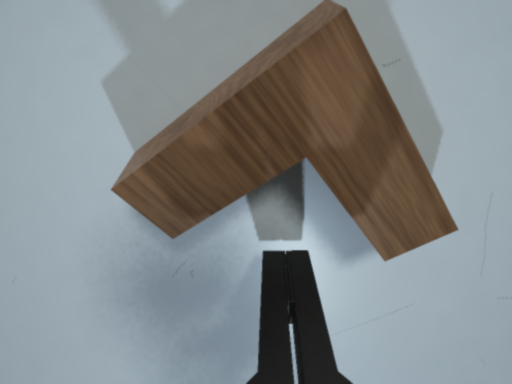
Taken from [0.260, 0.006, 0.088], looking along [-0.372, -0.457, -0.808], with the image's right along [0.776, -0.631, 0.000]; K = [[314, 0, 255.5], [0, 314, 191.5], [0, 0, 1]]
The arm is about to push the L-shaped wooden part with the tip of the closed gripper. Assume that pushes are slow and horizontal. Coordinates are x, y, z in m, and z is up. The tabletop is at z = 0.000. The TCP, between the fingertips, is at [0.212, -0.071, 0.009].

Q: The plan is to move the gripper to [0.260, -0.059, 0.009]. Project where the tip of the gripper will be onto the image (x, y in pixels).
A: [394, 171]

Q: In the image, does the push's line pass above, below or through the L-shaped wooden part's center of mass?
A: Below it

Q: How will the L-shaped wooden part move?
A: It slides, and turns counterclockwise by about 30° (seen from above).
